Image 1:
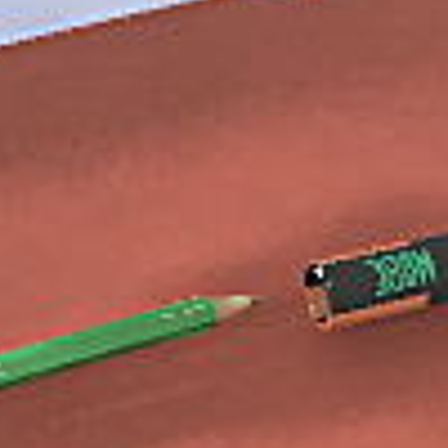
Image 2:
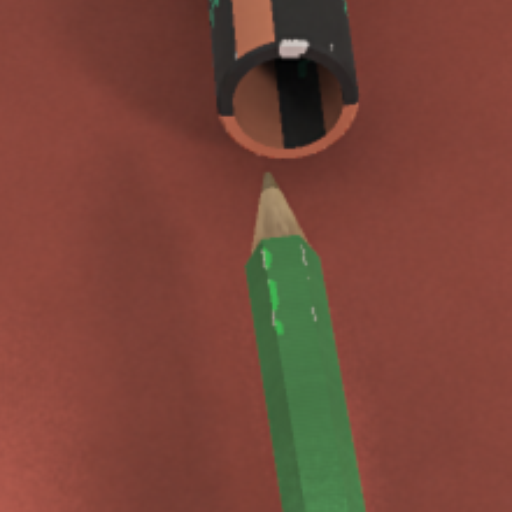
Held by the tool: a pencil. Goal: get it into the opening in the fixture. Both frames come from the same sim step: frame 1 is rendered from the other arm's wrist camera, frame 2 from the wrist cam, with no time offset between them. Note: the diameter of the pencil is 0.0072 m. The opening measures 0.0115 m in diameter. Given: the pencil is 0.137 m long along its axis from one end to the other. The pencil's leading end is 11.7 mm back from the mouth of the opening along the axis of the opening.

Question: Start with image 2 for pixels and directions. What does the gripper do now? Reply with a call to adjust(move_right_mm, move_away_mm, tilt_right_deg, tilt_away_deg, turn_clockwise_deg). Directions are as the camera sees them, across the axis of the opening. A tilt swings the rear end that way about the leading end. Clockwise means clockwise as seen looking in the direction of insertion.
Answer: adjust(2.8, 1.5, -3, -1, 0)
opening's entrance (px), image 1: x=317, y=297
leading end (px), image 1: x=261, y=297
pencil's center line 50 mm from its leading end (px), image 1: x=37, y=361
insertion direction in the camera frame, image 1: [0.92, -0.27, 0.29]
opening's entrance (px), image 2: x=288, y=104
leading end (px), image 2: x=267, y=175
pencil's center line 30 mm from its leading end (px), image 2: x=306, y=406
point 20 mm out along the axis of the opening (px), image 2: x=303, y=243
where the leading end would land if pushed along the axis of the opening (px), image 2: x=259, y=95
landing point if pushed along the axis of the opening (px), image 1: x=311, y=285
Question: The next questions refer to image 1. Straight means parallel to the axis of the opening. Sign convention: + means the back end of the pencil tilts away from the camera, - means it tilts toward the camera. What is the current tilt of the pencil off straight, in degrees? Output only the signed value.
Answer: -2.0
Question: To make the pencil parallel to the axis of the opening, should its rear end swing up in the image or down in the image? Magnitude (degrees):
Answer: up, 1.9°
